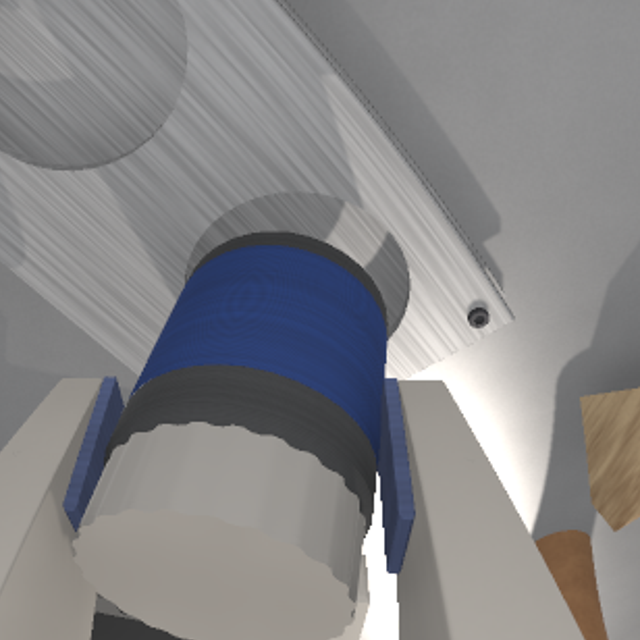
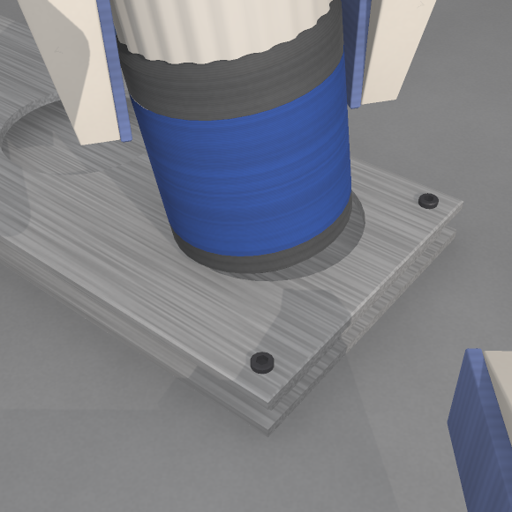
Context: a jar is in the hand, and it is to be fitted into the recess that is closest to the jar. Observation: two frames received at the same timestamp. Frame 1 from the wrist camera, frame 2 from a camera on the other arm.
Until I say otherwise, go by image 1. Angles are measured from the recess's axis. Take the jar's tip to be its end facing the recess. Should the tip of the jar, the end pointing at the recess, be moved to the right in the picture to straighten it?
No
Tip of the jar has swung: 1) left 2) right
2
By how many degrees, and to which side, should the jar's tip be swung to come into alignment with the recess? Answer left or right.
8 degrees, left
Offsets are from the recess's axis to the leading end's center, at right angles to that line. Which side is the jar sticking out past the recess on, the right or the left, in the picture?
left
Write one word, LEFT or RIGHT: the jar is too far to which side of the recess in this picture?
LEFT
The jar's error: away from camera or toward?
Away from the camera.
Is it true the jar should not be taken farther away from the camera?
Yes
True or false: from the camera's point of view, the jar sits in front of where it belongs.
False
